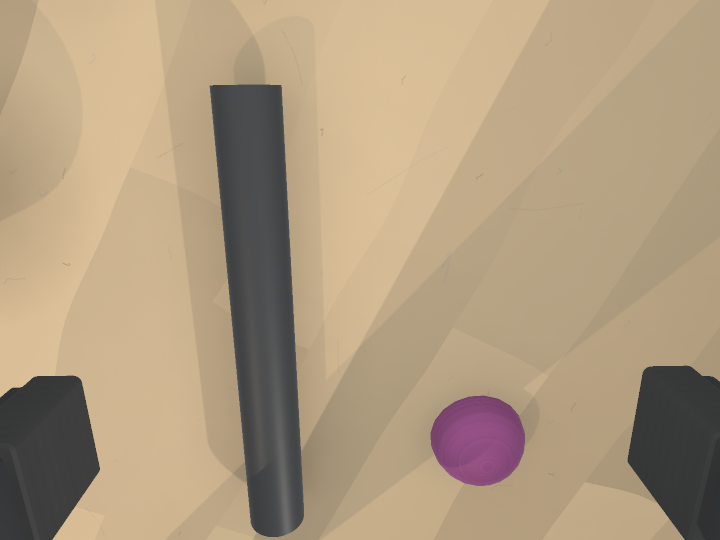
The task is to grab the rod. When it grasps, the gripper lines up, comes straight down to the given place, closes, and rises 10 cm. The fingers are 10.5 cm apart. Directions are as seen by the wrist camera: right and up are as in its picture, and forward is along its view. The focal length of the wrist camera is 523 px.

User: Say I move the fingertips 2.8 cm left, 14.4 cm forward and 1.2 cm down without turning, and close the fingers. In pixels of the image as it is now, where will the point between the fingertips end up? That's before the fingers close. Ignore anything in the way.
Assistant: [301, 356]

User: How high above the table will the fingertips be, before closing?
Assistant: 0.8 cm

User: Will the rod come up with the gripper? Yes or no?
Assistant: Yes
